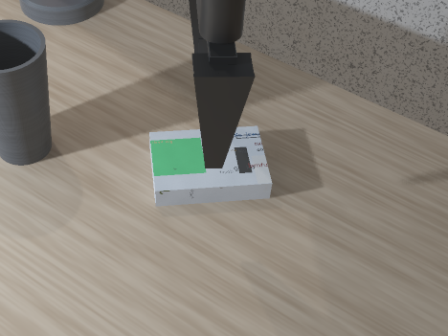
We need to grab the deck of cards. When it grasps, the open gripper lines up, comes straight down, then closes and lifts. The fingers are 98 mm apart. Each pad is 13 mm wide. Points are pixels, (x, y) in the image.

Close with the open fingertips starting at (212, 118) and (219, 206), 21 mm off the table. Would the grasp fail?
Yes.
